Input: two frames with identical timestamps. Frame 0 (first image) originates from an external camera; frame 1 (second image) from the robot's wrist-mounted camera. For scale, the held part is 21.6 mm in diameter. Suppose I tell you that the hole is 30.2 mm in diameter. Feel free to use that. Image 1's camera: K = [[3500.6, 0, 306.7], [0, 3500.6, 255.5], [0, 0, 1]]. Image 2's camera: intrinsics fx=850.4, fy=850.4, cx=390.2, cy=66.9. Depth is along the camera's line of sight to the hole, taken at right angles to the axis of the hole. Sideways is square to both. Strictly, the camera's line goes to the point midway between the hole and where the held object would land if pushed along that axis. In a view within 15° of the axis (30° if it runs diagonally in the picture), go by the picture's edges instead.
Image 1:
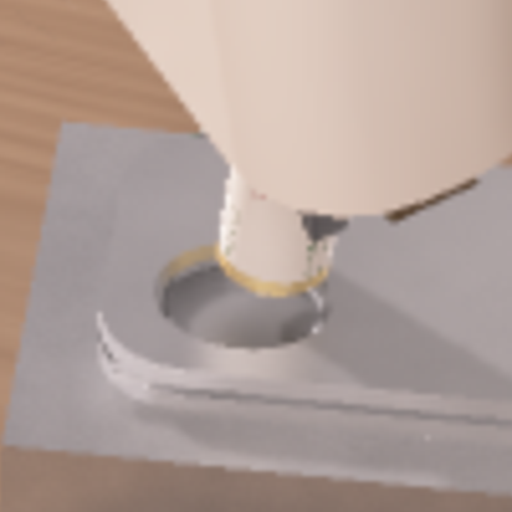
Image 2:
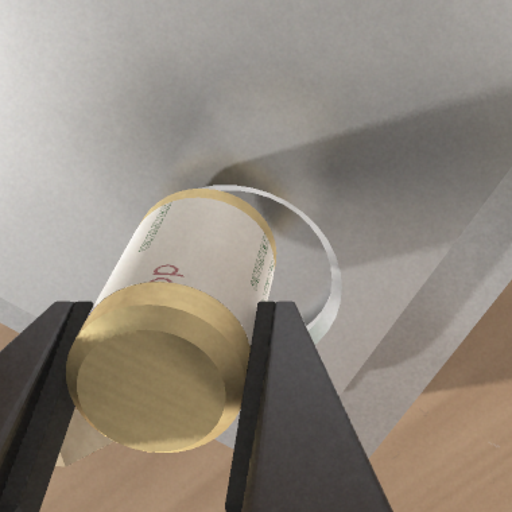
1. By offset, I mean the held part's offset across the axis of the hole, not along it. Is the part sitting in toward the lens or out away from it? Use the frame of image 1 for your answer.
out

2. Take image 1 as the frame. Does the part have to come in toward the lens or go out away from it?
in

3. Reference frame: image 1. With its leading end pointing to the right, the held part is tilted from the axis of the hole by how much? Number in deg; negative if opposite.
-3

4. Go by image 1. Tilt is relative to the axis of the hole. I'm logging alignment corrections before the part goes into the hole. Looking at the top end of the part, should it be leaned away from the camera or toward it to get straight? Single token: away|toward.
away

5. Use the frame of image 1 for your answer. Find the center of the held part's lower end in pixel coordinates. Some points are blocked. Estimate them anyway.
(272, 265)

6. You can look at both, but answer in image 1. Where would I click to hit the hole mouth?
(243, 295)

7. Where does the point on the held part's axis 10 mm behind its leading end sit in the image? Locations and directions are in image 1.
(279, 225)

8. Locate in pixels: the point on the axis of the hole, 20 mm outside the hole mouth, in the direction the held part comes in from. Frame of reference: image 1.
(251, 209)

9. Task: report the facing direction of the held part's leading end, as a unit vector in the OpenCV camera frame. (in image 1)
[-0.14, 0.76, 0.64]

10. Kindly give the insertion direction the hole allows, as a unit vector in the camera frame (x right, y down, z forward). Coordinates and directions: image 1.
[-0.09, 0.81, 0.58]

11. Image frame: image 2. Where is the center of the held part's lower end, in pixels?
(208, 244)

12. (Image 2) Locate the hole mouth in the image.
(237, 279)

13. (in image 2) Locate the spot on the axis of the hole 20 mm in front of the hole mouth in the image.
(199, 361)

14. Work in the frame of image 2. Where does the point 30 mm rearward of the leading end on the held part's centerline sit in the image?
(159, 372)

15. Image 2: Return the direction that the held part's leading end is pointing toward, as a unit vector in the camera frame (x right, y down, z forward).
[0.00, -0.32, 0.95]

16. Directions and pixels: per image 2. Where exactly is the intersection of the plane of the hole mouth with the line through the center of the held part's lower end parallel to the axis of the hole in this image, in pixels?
(213, 236)

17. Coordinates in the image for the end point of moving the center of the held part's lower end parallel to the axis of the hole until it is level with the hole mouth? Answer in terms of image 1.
(270, 276)

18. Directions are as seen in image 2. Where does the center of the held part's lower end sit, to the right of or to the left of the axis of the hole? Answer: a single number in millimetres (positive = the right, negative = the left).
-6.5
